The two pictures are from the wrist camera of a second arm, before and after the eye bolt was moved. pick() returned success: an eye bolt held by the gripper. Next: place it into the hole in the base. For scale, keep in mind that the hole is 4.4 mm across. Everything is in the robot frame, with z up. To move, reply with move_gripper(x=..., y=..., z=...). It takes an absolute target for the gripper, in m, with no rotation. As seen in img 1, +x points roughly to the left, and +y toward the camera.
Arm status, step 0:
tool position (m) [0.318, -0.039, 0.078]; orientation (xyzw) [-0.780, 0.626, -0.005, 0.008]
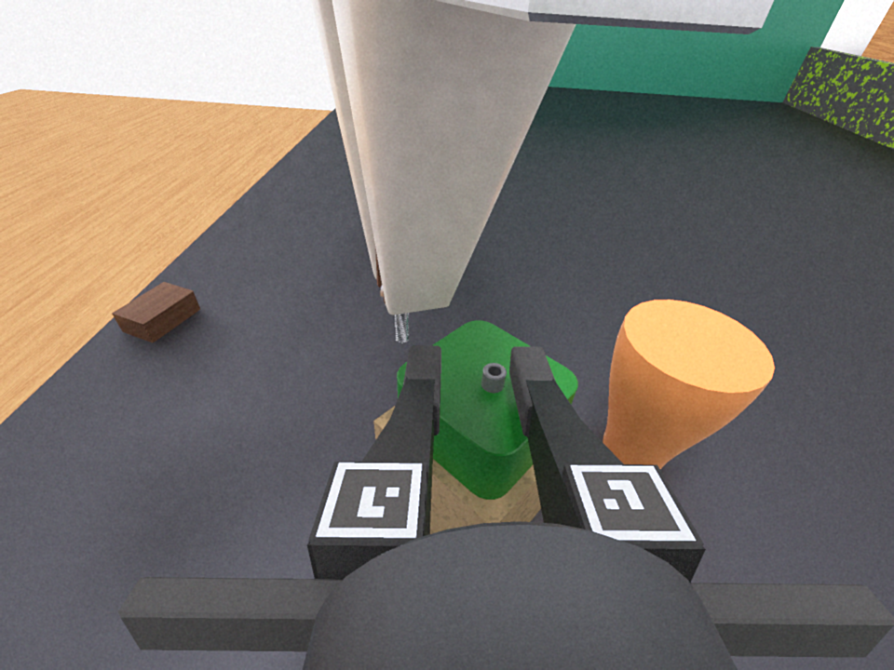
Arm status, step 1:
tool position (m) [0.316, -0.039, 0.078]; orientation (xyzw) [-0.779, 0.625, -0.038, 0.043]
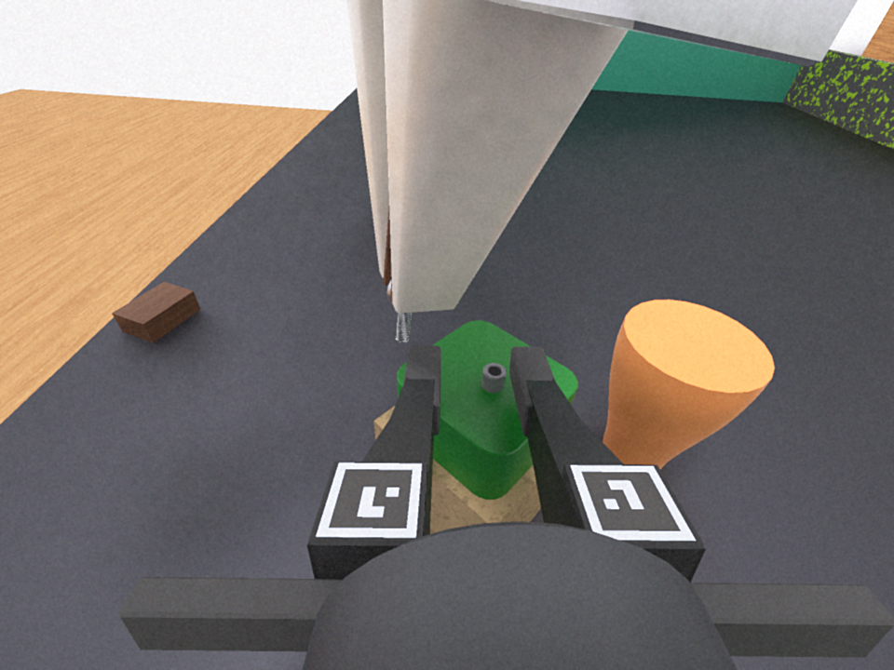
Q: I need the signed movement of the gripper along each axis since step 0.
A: [-0.002, 0.000, 0.000]

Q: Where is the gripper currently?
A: [0.316, -0.039, 0.078]
